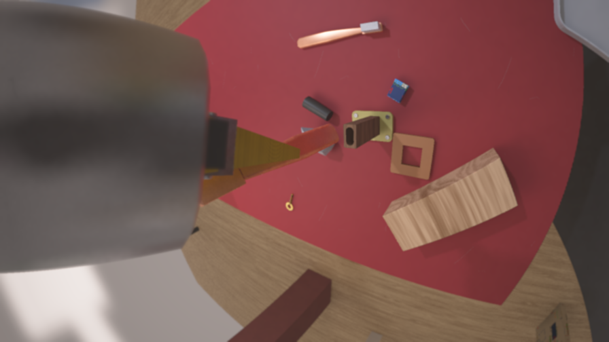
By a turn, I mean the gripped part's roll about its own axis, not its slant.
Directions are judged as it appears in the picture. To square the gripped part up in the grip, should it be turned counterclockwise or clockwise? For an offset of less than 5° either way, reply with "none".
Clockwise
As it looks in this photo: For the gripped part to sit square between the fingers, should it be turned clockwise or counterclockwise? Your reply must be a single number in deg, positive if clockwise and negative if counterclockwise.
27.3
